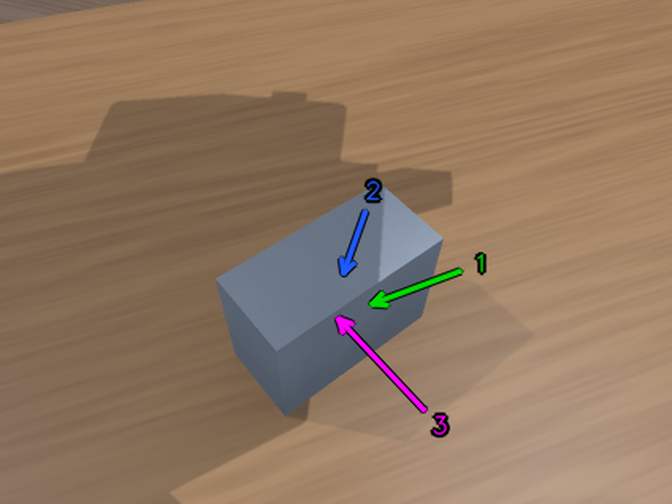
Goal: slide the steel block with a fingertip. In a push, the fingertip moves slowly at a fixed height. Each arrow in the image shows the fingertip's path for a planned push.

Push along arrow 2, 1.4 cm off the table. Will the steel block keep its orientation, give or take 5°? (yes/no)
no
